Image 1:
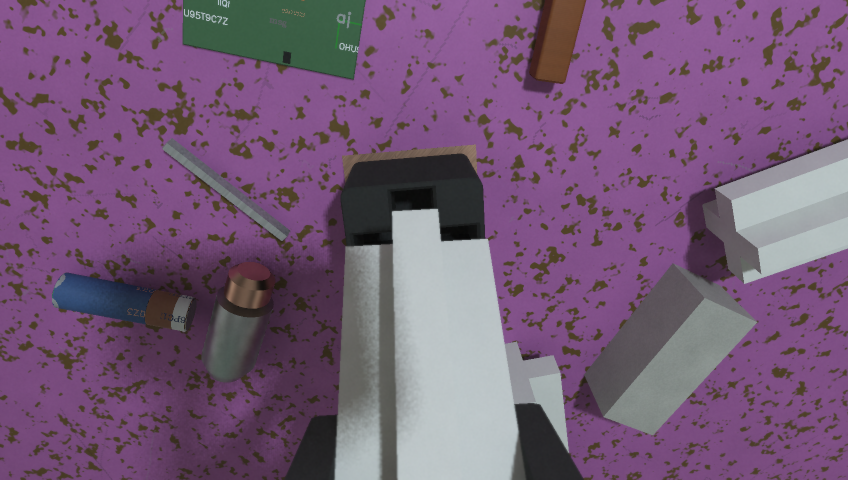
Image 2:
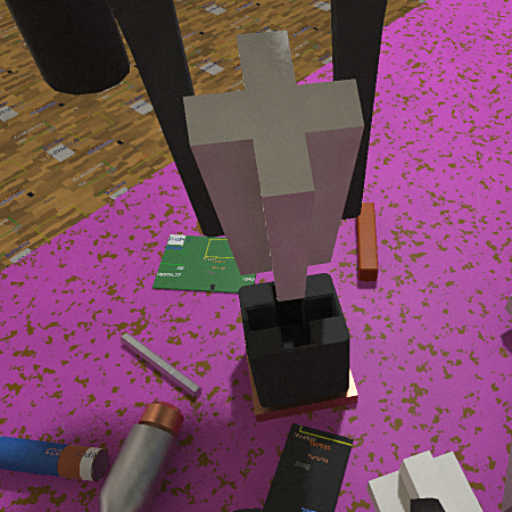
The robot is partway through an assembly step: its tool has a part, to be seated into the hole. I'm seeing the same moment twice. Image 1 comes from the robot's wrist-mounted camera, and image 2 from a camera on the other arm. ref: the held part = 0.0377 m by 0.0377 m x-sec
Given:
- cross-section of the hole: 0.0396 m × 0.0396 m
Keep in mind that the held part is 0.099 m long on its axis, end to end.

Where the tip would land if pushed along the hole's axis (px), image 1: [415, 225]
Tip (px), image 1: [417, 255]
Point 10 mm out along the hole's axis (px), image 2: [289, 295]

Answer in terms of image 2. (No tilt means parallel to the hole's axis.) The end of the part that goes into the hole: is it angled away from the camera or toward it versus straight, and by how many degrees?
Away from the camera, 32°

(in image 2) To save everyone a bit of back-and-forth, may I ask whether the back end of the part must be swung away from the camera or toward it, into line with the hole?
Away
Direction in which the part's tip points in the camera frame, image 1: [-0.05, -0.79, 0.61]
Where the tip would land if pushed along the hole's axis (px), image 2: [289, 298]

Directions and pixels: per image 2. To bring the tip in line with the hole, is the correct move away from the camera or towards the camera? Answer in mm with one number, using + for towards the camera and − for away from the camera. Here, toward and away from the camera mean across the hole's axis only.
8.2

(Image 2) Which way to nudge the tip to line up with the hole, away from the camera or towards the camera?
Towards
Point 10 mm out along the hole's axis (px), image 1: [417, 261]
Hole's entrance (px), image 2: [291, 311]
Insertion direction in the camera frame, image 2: [0.02, 0.63, 0.78]
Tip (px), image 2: [284, 256]
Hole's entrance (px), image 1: [416, 250]
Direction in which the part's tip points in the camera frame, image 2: [-0.08, 0.12, 0.99]
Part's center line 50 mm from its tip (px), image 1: [427, 442]
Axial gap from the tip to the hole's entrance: 25.3 mm

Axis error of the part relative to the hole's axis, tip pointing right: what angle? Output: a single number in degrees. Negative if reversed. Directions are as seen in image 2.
-1

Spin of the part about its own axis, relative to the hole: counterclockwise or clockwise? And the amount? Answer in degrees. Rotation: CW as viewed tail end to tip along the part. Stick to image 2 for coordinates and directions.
Clockwise, 2°

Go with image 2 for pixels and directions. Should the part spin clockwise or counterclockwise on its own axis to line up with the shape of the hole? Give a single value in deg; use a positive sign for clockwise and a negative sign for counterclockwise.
-2

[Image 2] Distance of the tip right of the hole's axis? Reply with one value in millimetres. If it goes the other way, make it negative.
-0.3
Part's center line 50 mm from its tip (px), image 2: [280, 206]

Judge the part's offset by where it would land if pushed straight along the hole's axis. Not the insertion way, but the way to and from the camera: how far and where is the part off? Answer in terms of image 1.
8.3 mm too close to the camera

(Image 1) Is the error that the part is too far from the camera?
No
